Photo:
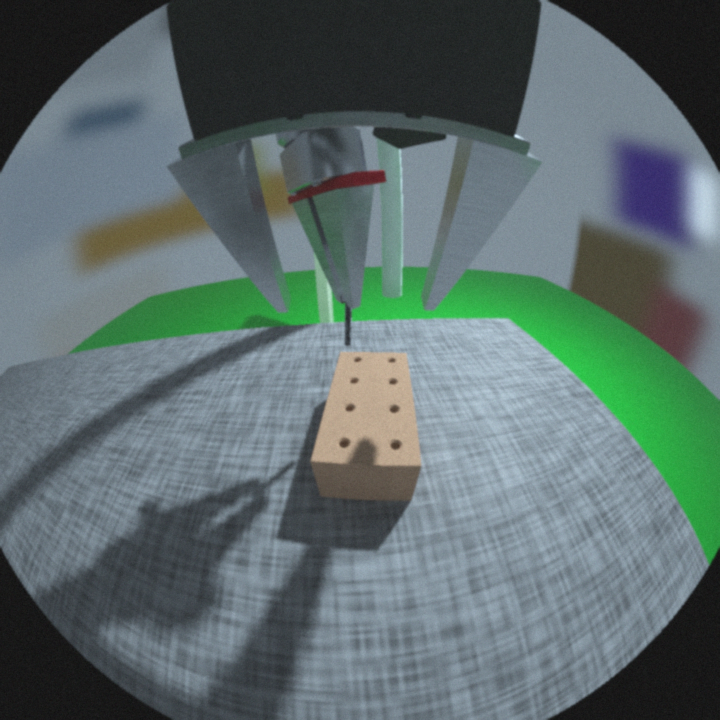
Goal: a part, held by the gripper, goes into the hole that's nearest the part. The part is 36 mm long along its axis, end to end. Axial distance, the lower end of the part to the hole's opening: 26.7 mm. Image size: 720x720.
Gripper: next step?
Swing the part's rear end 3.5° left, pivoting on its tip. Shift the part 3 mm right and 6 mm closer to the camera. Then guide it straight in.
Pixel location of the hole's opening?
[353, 380]
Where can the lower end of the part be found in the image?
[347, 344]
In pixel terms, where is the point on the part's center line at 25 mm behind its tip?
[348, 310]
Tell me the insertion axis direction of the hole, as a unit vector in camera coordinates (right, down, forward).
[0.02, 0.85, 0.52]
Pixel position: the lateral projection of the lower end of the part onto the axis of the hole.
[352, 348]
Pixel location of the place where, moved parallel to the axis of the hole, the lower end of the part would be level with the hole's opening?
[349, 375]
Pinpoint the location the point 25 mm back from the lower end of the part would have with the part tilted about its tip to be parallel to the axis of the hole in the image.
[345, 311]
